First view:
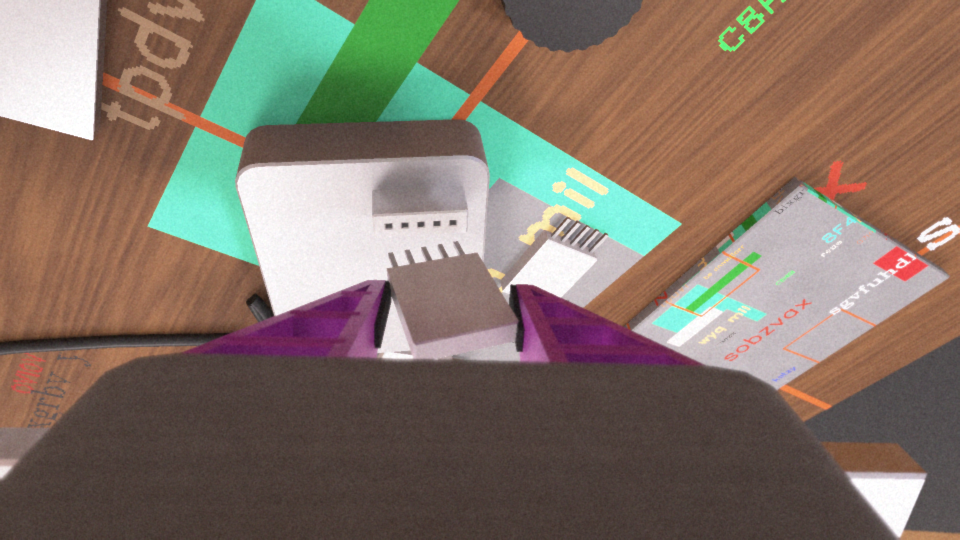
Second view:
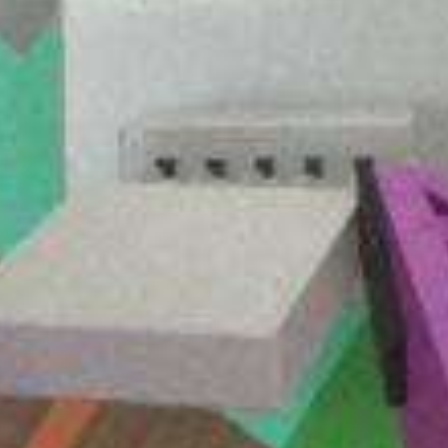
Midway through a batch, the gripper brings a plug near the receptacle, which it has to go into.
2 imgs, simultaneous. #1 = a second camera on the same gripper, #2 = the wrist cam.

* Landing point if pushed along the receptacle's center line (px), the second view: [264, 168]
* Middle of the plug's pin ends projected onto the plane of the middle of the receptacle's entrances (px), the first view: [421, 224]
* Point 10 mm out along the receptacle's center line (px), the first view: [424, 256]
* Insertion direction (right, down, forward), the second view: [0.11, 0.09, 0.99]
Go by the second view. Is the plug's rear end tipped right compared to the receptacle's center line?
No
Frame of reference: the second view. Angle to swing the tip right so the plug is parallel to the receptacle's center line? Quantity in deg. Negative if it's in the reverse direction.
-10
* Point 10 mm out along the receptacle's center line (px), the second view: [253, 185]
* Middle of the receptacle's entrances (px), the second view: [264, 168]
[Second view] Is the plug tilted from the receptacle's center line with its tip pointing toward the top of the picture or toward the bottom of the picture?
Up
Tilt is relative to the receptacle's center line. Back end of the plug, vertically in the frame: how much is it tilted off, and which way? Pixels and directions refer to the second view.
11°, down
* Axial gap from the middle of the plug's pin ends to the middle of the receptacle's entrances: 0.0076 m
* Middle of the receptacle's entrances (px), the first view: [421, 224]
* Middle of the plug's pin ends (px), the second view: [255, 181]
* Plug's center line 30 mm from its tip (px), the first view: [465, 338]
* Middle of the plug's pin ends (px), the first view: [423, 248]
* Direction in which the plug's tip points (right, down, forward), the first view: [-0.31, -0.54, 0.78]
